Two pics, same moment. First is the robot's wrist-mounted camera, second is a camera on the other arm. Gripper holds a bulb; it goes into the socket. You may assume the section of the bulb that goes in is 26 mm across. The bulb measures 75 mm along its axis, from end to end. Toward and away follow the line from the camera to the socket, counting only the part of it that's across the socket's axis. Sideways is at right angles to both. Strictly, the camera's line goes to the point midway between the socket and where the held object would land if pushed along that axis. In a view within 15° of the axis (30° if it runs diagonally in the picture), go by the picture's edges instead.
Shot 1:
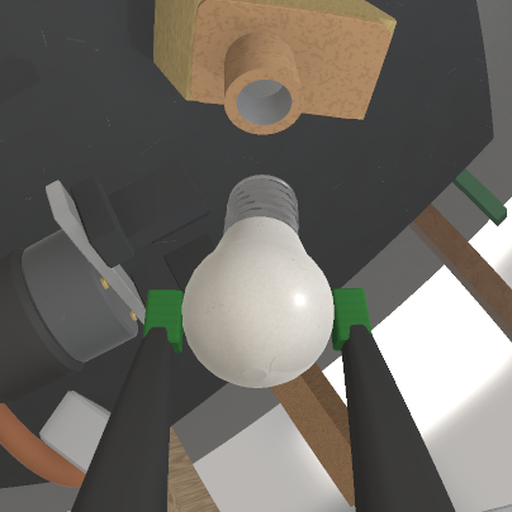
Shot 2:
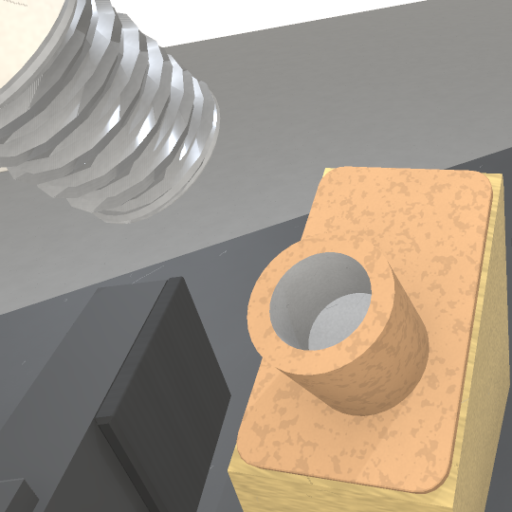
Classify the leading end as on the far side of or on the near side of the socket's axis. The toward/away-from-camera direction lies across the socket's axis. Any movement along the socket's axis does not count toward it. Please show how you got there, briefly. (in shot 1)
Shot 1: leading end at (262, 202), socket at (264, 103)
Shot 2: leading end at (154, 151), socket at (320, 299)
Let g be the gap along the axis, d the offset away from shot 1's camera, and s the offset to the right in shot 1
s ≈ -4.6 mm
In shot 1 it looks 36.2 mm out along the axis: 0.55 g + 0.83 d + 0.02 s = 36.2
In shot 2 it looks 33.4 mm out along the axis: 0.54 g - 0.52 d + 0.66 s = 33.4
Solving: g = 66.9 mm, d = -0.6 mm
So: near side
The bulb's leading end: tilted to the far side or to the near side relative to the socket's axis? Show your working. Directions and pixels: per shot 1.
If it were straight, the bulb would be seen about 46° from end-on
It's seen about 35° from end-on
Its tail end leans 46 - 35 = 11° to the near side, so its leading end points to the far side
So: far side
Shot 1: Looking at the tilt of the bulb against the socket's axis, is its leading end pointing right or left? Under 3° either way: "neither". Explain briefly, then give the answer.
Leading end at (262, 202)
50 mm back along its center line: (258, 303)
If it were straight, that would be at (270, 321)
The difference has a component of 10.5 px left
At about 3.4 px/mm, that's 10.5 / 3.4 = 3.1 mm
Its tail end leans asin(3.1 / 50) = 4° that way, so its leading end points right
So: right
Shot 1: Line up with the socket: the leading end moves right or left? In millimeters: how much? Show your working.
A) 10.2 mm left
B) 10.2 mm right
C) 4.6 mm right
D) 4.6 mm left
Leading end at (262, 202), socket at (264, 103)
Gap along the axis ≈ 66.6 mm
Pushed straight in, it lands at (254, 102)
Its miss has a component of 9.6 px left
Scale that way ≈ 2.09 px/mm
Offset = 9.6 / 2.09 = 4.6 mm
So: C
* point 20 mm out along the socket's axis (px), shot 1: (267, 127)
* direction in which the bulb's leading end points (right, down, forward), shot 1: [0.08, -0.59, 0.80]
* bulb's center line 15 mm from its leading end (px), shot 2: (66, 91)
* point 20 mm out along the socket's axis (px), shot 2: (287, 263)
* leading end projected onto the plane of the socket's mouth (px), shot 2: (316, 316)
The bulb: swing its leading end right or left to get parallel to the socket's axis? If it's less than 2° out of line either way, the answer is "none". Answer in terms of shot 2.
left
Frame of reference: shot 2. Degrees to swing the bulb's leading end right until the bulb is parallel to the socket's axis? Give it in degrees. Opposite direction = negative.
-11
